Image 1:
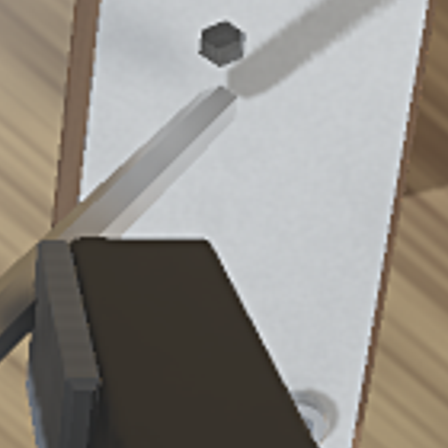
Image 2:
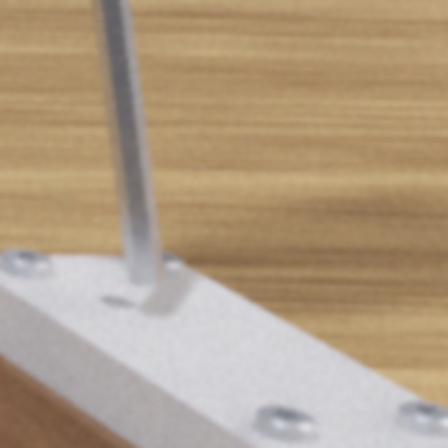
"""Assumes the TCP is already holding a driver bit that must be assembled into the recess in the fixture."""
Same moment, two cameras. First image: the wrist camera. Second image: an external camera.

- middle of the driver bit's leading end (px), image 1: [218, 104]
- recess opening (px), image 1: [222, 43]
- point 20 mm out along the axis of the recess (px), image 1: [231, 132]
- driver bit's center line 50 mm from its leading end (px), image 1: [51, 268]
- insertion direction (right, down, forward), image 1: [0.13, -0.37, 0.92]
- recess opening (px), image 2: [117, 302]
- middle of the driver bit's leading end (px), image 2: [146, 282]
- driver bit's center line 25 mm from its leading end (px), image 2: [116, 48]
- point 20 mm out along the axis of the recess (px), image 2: [151, 118]
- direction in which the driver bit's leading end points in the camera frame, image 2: [0.14, 0.96, 0.26]
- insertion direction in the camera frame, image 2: [-0.16, 0.96, 0.24]
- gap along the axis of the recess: 3.6 mm
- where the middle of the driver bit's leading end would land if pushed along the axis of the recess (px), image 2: [140, 315]
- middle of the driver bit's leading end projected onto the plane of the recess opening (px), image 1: [217, 89]
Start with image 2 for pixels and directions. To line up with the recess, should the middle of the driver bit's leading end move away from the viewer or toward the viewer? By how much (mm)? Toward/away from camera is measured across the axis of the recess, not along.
away, 3.5 mm
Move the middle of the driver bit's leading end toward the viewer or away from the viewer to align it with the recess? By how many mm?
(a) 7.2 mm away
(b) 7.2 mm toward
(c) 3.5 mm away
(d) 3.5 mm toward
c
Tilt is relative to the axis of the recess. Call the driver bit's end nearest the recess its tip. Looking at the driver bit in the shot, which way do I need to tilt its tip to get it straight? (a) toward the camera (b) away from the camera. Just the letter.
a
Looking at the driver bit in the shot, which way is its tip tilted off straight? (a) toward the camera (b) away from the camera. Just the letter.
b
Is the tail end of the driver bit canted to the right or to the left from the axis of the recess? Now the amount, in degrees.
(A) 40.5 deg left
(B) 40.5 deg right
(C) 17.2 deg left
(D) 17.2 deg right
C
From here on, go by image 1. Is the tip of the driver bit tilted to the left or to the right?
The tip is tilted to the right.
